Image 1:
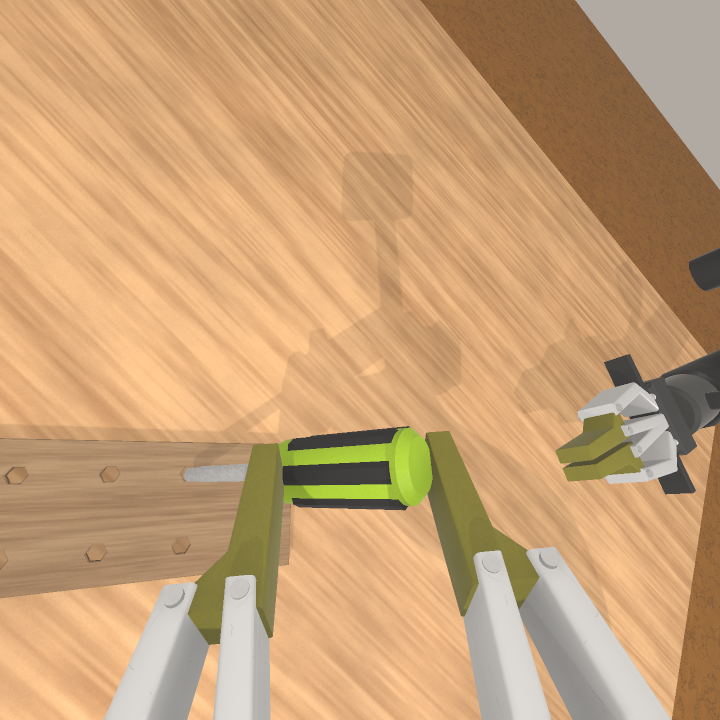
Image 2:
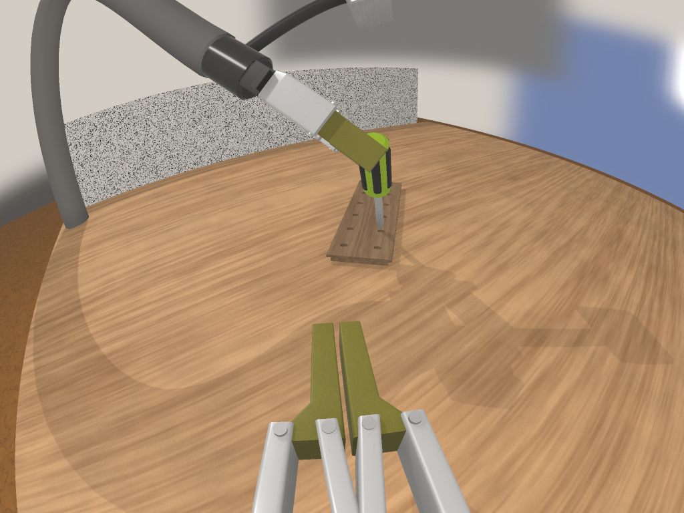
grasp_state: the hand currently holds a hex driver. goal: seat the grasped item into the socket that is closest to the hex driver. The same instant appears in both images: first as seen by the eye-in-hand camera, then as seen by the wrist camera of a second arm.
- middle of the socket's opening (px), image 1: (189, 473)
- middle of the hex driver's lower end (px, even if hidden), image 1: (189, 474)
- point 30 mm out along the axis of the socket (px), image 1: (192, 470)
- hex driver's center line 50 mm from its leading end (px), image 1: (262, 471)
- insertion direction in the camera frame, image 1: [-0.43, 0.29, 0.85]
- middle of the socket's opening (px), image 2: (381, 230)
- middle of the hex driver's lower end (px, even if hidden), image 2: (380, 225)
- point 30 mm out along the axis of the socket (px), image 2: (381, 204)
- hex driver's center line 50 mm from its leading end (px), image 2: (378, 197)
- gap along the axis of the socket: 6 mm
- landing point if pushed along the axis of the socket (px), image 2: (380, 230)
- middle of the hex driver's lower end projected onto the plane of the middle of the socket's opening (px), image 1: (189, 475)
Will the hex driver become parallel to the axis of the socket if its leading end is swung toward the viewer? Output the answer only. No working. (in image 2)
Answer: yes
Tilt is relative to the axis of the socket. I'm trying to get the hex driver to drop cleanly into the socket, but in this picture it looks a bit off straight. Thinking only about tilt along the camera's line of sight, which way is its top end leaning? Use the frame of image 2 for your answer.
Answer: Toward the camera
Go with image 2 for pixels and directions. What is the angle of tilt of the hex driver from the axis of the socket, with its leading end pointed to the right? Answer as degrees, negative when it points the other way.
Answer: 3
